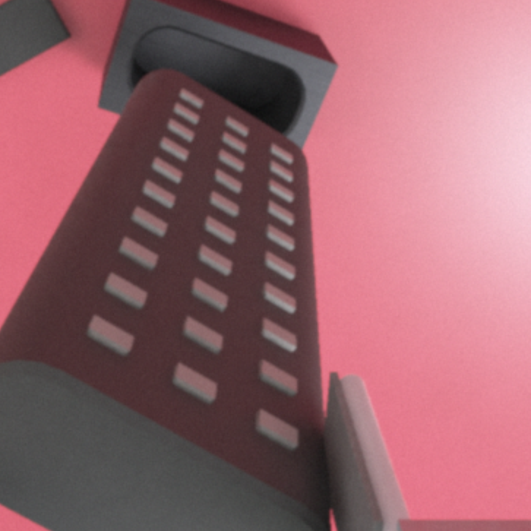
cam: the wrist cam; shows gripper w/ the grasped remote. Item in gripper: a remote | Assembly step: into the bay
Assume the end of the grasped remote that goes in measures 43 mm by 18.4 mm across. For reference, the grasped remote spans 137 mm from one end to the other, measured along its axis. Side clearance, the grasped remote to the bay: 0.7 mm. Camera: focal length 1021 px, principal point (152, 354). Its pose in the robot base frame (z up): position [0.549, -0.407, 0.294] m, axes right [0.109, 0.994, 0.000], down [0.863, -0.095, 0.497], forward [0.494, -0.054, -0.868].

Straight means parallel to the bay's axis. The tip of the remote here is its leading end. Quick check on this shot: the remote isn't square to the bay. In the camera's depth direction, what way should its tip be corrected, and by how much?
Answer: Toward the camera, 4°
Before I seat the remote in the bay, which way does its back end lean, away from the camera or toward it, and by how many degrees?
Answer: Toward the camera, by 4 degrees.
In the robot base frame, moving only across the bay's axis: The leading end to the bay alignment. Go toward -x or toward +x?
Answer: -x
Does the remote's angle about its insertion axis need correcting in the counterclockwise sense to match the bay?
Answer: Yes.
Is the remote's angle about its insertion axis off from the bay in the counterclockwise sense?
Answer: No.
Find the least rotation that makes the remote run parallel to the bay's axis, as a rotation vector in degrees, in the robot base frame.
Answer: [-6, 3, 0]
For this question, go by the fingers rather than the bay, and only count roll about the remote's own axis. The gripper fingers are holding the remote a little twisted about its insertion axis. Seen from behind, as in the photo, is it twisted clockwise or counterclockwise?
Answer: Clockwise
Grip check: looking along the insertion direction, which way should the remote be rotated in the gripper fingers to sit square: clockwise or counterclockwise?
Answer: Counterclockwise
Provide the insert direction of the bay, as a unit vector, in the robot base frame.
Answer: [0.00, 0.00, -1.00]
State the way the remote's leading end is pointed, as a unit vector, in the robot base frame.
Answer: [0.05, 0.11, -0.99]
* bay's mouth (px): (216, 87)
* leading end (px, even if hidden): (217, 142)
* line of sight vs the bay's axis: 16°
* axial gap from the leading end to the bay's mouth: 38.9 mm
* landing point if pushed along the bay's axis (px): (208, 93)
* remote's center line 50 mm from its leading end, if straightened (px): (232, 230)
